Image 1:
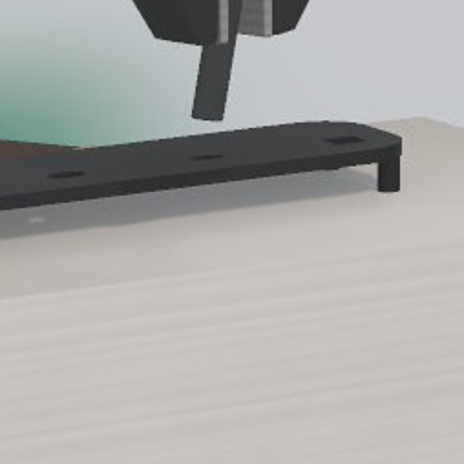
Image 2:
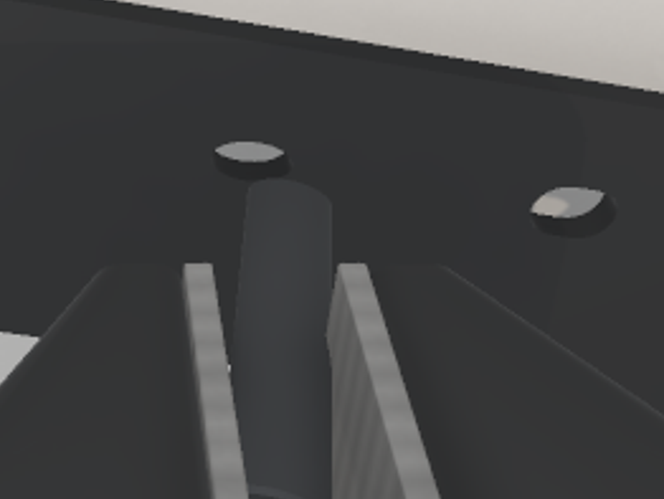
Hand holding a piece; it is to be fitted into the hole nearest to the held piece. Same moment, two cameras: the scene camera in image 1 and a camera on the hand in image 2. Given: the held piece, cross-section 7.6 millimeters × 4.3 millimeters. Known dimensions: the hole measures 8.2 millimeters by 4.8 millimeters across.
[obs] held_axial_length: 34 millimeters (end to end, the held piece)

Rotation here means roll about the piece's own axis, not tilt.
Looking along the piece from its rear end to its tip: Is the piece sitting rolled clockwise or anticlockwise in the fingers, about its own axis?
clockwise
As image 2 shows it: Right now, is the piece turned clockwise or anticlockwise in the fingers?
clockwise
